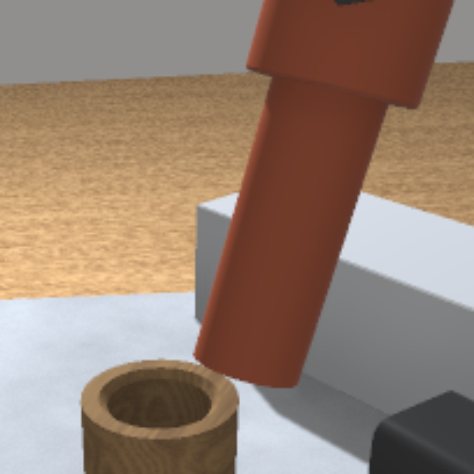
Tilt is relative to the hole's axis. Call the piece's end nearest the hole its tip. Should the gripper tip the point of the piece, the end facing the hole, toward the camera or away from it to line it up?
Away from it

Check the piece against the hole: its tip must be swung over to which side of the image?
Right

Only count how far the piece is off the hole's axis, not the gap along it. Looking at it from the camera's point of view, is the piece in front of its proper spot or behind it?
front

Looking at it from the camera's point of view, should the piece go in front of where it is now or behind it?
behind

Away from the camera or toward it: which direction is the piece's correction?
Away from the camera.

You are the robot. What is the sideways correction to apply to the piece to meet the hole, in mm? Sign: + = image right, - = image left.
-19.5 mm

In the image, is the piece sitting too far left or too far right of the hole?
Right

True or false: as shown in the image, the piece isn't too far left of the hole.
True
